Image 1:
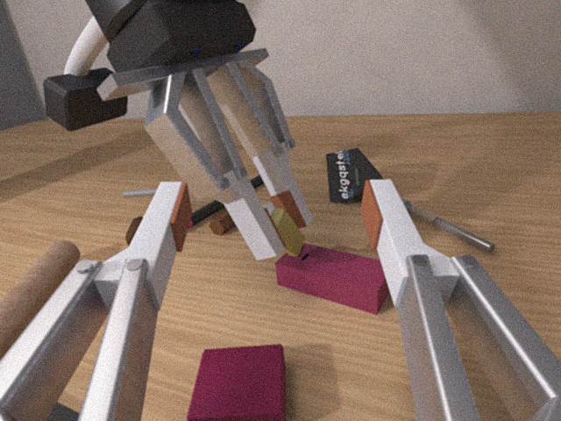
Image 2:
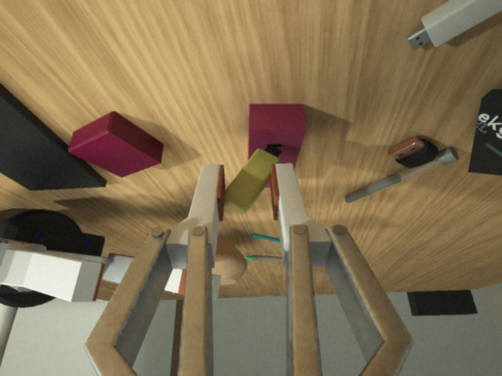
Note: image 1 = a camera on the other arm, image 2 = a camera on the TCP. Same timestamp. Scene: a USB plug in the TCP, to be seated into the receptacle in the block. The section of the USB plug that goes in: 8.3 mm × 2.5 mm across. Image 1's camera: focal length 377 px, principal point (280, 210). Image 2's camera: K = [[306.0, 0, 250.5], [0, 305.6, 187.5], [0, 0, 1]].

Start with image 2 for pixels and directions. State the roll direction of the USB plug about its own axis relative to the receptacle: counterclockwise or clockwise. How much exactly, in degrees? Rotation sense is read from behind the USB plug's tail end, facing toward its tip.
Counterclockwise, 1°

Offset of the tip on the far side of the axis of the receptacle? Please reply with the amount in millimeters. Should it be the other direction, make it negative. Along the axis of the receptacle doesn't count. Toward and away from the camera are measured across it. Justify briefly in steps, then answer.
Image 2: tip at (275, 148), receptacle at (274, 145)
Image 1: tip at (300, 250), receptacle at (305, 256)
Let g be the gap along the axis, d the offset away from image 2's camera, and s the offset to the right in image 2
s ≈ 0.5 mm
In image 2 it looks 1.5 mm out along the axis: 0.83 g + 0.56 d = 1.5
In image 1 it looks -2.5 mm across the axis (right is positive): 0.92 d + 0.4 s = -2.5
Solving: g = 3.8 mm, d = -2.9 mm
Final answer: -2.9

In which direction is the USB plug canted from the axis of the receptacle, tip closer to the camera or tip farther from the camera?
Farther

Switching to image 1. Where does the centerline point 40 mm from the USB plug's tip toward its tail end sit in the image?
(275, 219)

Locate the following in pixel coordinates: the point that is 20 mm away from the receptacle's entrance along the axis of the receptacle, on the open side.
(303, 229)

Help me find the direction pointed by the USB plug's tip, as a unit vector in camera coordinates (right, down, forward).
[0.39, 0.53, 0.75]

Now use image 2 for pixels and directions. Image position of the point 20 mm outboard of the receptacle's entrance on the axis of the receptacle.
(276, 177)

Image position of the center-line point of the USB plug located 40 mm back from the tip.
(234, 204)

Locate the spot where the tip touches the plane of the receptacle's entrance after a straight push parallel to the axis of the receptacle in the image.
(274, 142)

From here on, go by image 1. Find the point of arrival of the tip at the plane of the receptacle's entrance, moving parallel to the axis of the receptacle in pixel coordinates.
(301, 255)
